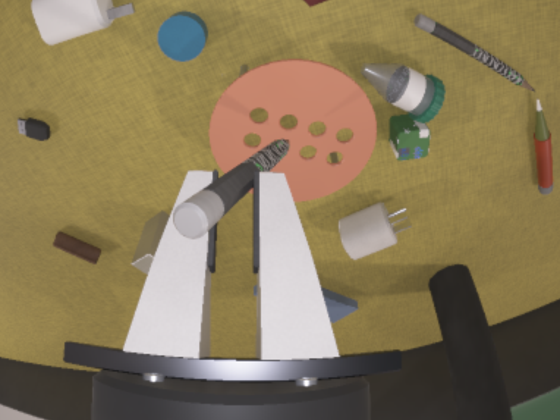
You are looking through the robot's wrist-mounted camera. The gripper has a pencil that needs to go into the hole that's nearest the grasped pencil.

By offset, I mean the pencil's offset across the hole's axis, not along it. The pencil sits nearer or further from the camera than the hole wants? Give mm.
Further, 5 mm.
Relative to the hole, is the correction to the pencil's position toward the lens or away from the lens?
Toward the lens
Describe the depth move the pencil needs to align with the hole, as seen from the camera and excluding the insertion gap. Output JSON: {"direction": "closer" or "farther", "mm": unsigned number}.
{"direction": "closer", "mm": 5}
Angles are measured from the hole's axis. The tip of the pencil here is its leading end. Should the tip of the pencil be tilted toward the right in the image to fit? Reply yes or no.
no
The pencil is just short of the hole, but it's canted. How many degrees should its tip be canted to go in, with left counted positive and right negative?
+11.1°
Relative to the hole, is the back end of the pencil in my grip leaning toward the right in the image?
No
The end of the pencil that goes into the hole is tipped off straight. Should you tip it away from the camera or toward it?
toward
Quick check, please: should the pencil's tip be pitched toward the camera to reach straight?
Yes
